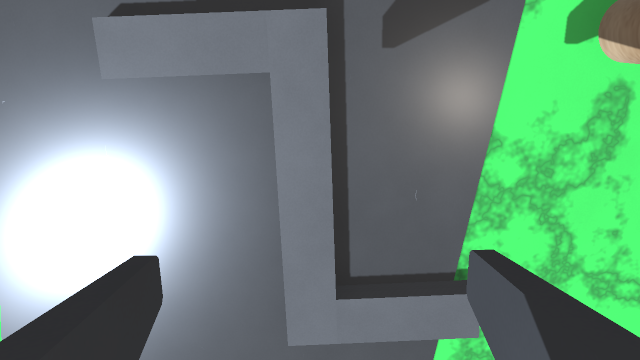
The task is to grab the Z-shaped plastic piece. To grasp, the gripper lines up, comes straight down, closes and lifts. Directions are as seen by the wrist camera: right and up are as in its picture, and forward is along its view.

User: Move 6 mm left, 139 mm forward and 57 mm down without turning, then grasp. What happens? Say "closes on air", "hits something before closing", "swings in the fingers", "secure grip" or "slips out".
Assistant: hits something before closing

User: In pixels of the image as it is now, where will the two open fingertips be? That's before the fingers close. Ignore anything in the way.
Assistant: (235, 334) and (375, 332)
